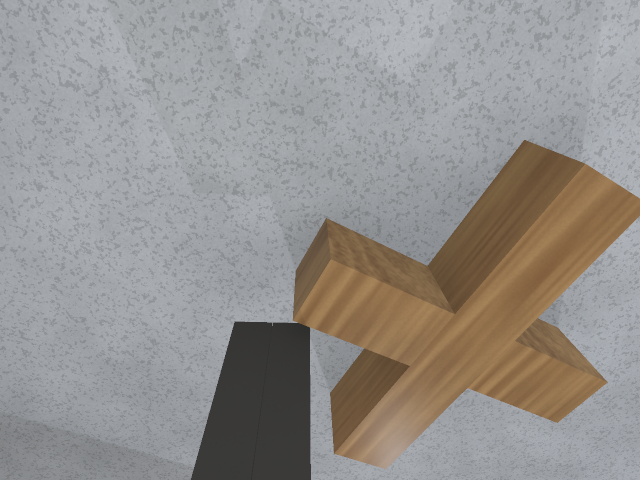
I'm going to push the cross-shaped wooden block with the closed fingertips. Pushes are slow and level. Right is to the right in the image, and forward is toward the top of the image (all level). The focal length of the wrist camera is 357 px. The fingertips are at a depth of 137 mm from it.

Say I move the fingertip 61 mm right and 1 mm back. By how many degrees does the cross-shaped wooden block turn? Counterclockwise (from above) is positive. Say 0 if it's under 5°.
-11

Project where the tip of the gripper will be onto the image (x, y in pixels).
(429, 332)
